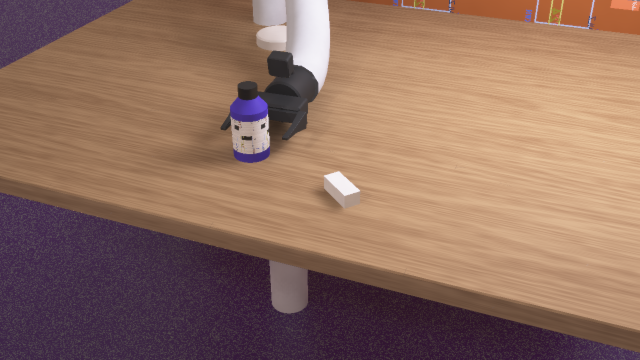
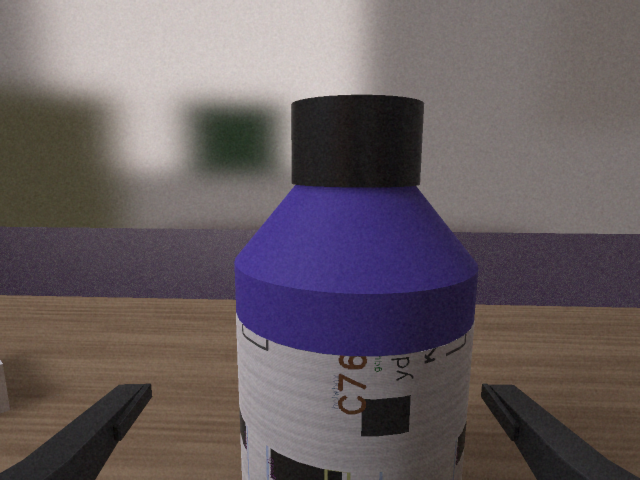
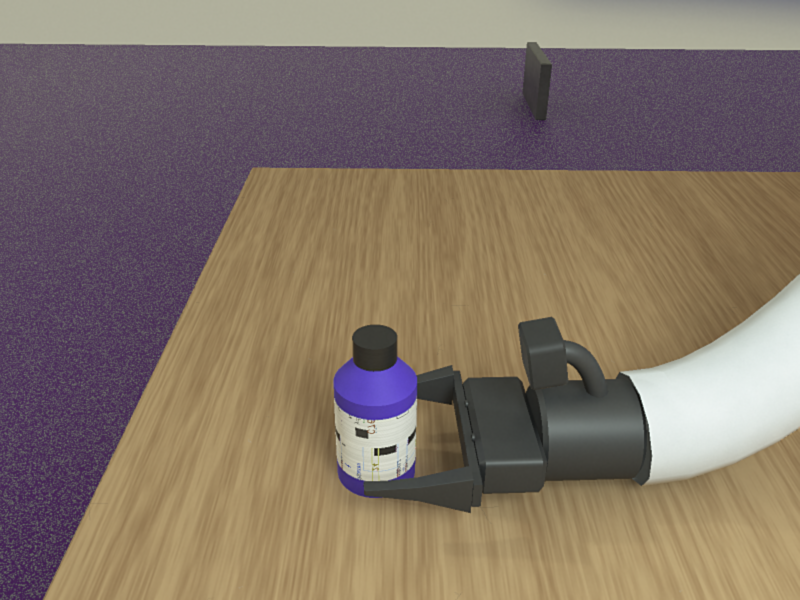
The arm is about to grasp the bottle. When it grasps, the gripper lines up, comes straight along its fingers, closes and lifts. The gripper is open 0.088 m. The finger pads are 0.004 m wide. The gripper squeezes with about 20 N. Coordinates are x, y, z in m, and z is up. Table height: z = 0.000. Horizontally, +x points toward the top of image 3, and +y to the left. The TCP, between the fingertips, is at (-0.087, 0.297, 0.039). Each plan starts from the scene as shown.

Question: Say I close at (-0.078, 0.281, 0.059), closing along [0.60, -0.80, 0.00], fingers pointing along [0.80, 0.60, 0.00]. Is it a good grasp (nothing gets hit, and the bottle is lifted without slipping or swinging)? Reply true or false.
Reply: true

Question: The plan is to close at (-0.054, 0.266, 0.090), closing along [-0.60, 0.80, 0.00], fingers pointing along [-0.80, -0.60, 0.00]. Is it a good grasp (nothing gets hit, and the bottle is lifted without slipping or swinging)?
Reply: No.

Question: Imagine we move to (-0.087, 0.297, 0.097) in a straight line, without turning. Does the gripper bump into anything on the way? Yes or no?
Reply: No
